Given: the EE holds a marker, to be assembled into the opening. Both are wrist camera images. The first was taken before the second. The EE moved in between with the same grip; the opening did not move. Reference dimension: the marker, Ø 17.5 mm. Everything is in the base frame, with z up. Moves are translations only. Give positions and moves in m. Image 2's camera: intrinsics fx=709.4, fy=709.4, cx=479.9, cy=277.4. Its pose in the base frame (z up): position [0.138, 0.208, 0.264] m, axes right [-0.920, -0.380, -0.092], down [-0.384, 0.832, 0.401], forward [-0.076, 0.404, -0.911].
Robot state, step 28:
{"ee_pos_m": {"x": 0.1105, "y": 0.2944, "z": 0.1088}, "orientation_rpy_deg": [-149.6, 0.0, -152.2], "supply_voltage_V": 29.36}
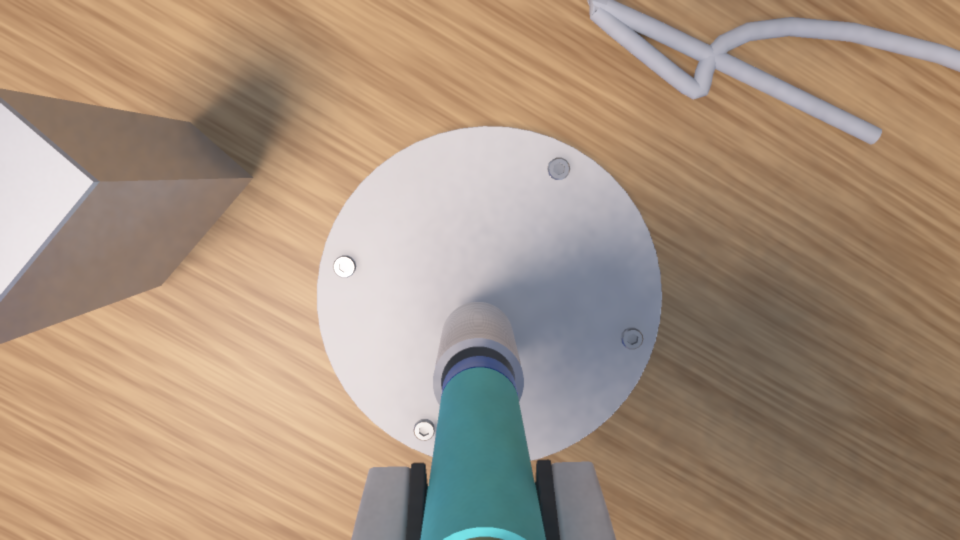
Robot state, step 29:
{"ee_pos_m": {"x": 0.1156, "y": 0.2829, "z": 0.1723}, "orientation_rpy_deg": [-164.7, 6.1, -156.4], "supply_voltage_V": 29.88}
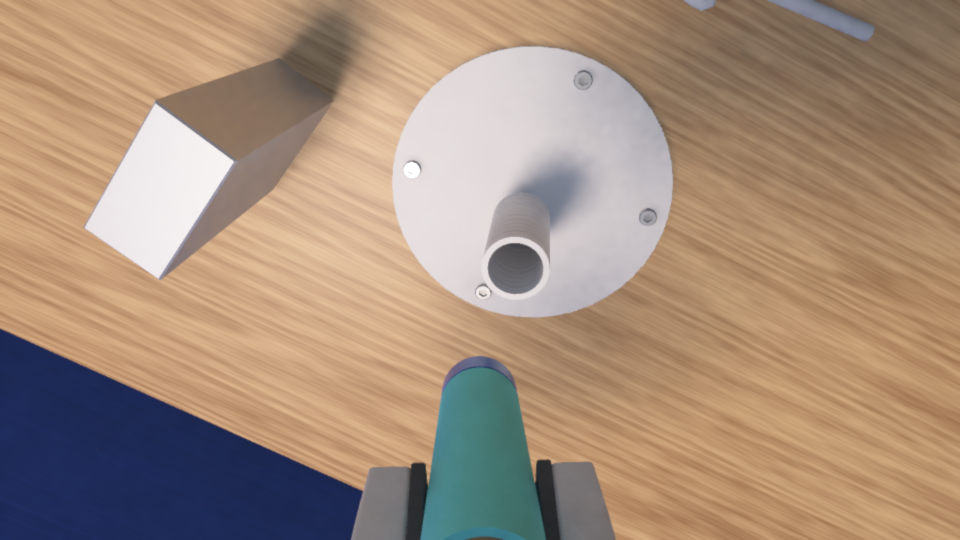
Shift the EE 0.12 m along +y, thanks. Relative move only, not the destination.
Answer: {"x": 0.0000, "y": 0.1200, "z": 0.0000}
